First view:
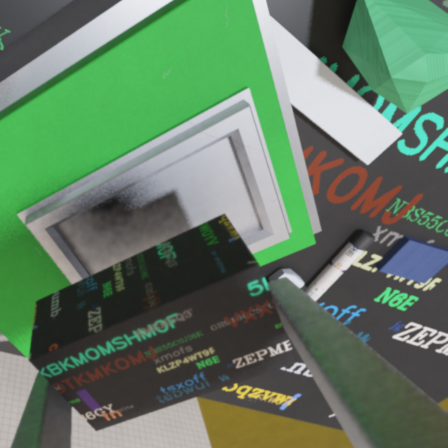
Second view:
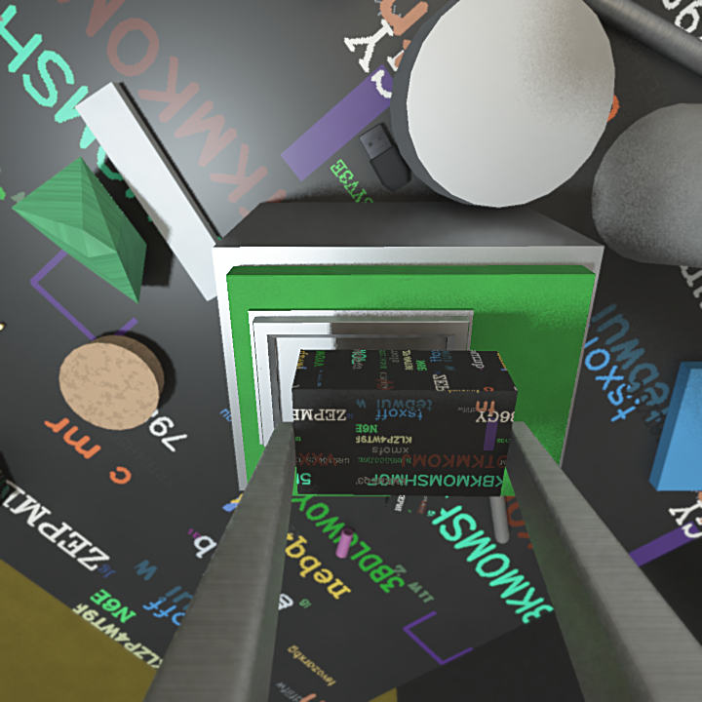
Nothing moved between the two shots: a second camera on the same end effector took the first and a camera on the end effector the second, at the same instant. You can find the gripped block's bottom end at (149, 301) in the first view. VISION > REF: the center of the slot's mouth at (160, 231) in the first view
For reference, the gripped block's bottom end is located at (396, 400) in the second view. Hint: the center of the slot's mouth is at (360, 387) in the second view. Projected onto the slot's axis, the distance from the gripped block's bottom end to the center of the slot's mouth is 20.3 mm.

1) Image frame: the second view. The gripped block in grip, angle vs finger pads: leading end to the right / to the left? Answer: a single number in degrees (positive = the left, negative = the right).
-1.1
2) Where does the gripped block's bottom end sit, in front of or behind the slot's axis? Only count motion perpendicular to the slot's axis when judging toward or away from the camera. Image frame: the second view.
in front
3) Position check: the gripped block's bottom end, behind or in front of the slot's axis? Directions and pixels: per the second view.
in front
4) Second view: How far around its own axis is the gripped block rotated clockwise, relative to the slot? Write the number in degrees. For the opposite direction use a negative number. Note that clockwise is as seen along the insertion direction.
0.3
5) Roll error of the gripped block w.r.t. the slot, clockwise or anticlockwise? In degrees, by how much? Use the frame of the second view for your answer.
clockwise, 0.3 degrees
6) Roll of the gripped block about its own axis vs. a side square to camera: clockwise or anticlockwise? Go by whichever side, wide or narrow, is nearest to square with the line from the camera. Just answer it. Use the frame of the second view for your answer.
clockwise
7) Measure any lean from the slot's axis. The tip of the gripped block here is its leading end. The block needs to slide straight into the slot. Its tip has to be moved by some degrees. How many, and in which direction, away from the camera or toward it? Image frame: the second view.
2.8 degrees, away from the camera.
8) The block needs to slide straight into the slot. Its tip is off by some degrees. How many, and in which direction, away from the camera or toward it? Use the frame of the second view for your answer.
2.8 degrees, toward the camera.
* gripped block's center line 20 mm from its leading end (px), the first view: (162, 354)
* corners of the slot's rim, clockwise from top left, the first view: (53, 230), (233, 138), (266, 232), (106, 301)
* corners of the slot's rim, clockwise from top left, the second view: (273, 340), (448, 339), (441, 431), (279, 432)
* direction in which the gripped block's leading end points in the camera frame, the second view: [0.02, -0.46, 0.89]
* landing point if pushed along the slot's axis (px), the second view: (391, 370)
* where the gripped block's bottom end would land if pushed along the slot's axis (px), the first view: (139, 259)
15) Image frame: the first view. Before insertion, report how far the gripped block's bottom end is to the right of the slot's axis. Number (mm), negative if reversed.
-8.9
